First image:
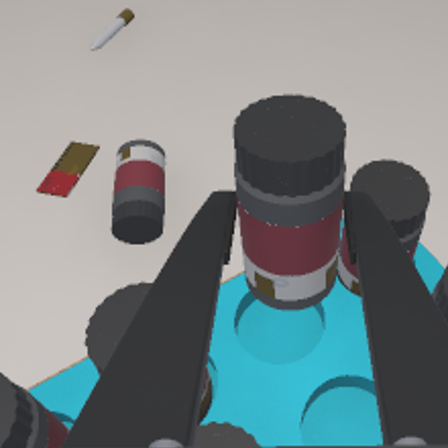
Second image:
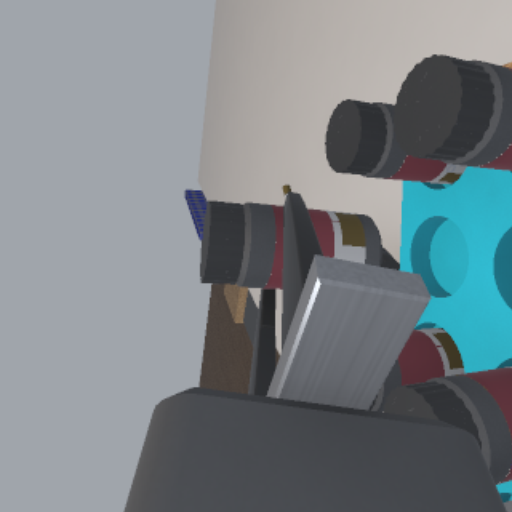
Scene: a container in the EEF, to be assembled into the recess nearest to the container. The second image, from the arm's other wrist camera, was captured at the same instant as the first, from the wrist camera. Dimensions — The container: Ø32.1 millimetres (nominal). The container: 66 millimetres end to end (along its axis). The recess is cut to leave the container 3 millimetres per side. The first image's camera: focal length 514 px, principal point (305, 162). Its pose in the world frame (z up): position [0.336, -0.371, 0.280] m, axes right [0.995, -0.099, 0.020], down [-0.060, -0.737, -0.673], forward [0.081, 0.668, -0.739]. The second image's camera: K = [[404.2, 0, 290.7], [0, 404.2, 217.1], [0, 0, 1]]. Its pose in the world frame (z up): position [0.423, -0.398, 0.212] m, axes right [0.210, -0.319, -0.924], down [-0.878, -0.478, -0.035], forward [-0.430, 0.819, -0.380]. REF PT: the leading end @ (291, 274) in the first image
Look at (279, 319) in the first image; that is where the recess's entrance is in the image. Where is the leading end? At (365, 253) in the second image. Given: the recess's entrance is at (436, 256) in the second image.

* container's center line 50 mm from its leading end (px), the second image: (246, 244)
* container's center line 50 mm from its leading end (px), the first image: (290, 168)

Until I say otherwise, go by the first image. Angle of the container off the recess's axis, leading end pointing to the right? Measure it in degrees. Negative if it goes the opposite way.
0
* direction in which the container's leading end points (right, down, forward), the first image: [-0.01, 0.75, 0.66]

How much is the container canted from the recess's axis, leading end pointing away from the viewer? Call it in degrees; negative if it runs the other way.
-7
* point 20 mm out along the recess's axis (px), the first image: (279, 296)
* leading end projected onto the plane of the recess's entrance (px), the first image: (291, 327)
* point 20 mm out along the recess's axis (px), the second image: (401, 256)
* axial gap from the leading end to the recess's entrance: 43 mm

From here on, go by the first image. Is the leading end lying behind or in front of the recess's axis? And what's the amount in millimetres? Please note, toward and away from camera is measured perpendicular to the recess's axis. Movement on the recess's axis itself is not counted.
in front, 4 mm
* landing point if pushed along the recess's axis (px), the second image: (446, 253)

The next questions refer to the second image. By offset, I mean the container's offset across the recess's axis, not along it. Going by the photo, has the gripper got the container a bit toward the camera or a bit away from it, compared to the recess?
A bit toward the camera, 6 mm.

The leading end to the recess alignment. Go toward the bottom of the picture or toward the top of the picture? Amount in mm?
down, 1 mm
